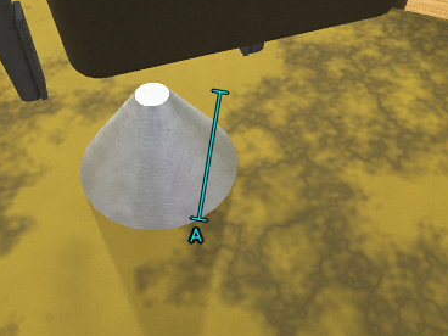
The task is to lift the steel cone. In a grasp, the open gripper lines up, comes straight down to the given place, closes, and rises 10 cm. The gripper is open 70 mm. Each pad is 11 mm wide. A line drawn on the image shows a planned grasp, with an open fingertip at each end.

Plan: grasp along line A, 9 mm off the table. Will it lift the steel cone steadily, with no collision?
No.
